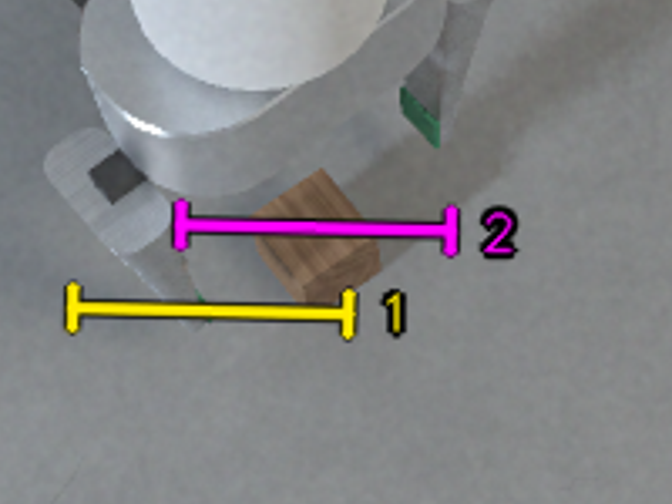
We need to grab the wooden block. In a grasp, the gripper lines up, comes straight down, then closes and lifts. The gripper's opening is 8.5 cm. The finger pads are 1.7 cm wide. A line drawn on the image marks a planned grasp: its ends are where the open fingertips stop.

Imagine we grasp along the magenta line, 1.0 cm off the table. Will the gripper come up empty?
No.
